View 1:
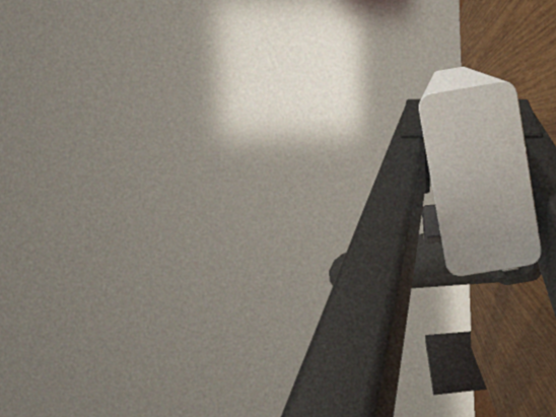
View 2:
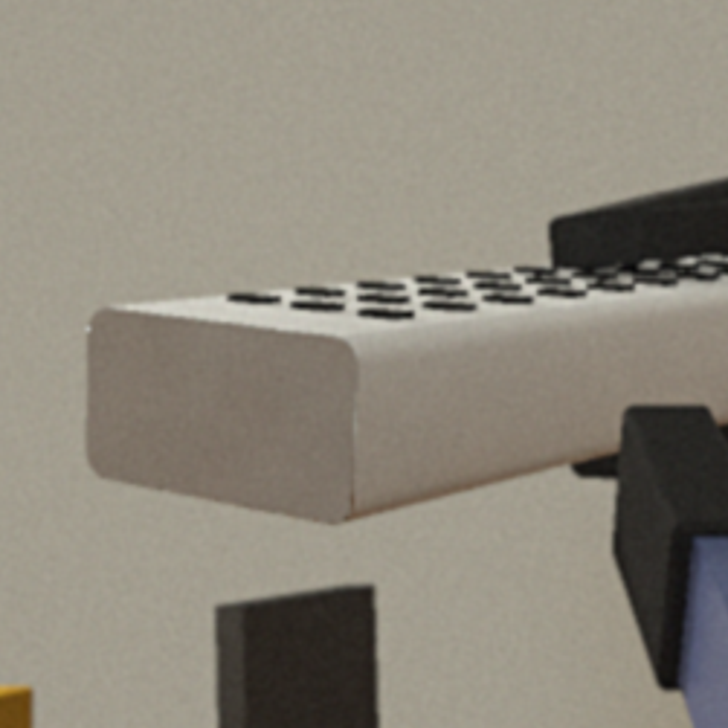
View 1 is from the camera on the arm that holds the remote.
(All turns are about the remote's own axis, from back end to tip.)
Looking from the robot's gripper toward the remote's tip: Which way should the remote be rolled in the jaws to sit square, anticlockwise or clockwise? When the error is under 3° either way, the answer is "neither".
clockwise

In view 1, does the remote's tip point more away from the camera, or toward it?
away

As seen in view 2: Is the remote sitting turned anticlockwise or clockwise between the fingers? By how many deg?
clockwise, 10°

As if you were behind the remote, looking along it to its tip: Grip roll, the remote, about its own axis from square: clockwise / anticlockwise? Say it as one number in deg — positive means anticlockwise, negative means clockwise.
+10
